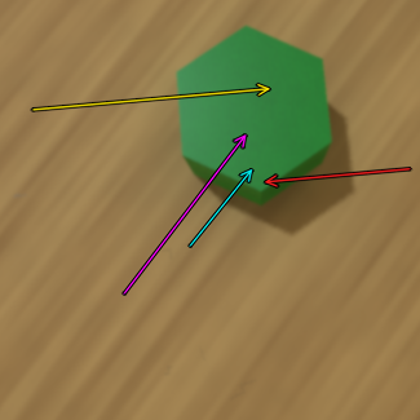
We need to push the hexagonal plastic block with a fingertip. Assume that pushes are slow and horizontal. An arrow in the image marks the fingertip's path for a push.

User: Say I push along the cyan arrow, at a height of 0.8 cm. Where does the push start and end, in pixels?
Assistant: From (190, 245) to (251, 170)

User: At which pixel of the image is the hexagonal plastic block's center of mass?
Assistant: (254, 120)

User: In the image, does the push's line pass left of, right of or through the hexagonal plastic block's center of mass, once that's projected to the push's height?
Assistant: Right of it

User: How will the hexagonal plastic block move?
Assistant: It slides, and turns counterclockwise by about 15° (seen from above).
